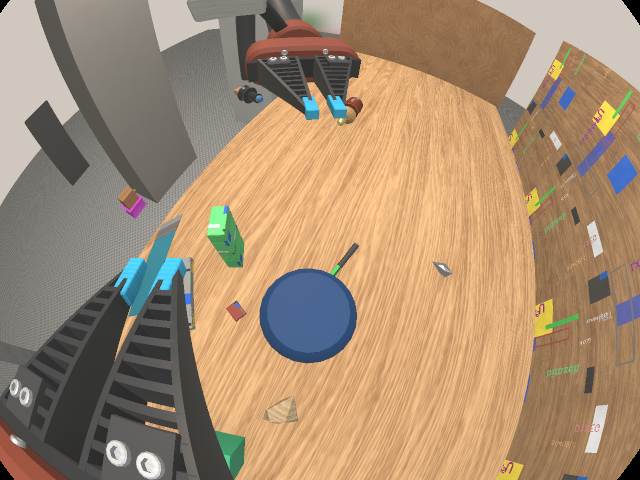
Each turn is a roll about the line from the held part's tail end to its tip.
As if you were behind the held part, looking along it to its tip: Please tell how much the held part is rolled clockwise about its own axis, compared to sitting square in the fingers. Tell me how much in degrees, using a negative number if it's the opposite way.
-23
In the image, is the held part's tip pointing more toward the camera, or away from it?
away
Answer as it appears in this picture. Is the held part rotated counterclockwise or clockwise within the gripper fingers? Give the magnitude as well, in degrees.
23° counterclockwise
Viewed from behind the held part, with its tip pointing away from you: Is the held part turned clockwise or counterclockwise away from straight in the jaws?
counterclockwise
